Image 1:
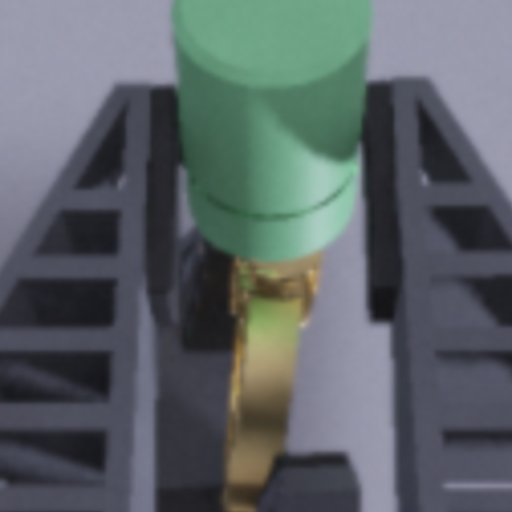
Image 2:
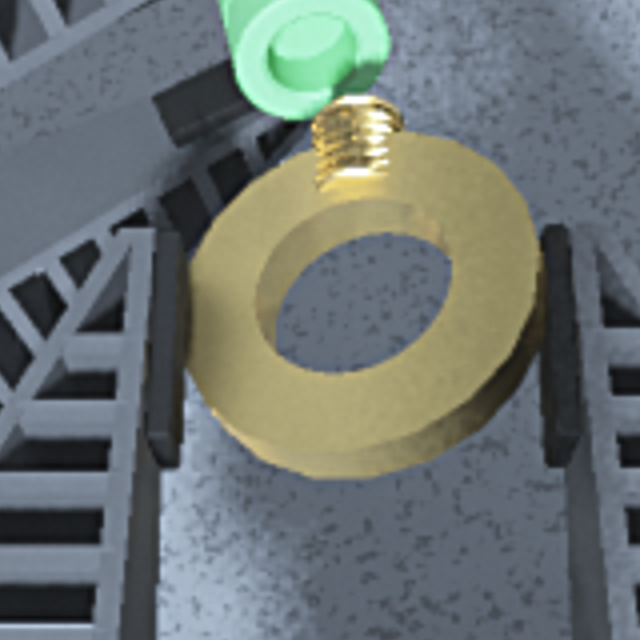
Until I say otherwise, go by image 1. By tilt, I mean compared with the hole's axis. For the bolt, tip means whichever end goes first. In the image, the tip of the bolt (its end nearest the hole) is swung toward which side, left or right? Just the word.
right
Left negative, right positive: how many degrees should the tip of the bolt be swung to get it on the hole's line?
-5.7°
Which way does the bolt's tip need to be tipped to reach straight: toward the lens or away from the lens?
Toward the lens, by 13.9°.
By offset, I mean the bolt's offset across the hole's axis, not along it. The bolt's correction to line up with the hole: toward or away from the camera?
Toward
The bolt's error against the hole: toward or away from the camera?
Away
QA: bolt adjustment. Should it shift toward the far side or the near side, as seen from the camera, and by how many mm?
Near side, 2.6 mm
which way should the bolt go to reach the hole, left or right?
left
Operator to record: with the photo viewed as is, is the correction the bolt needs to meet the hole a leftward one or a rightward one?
Leftward
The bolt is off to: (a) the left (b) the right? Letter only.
b
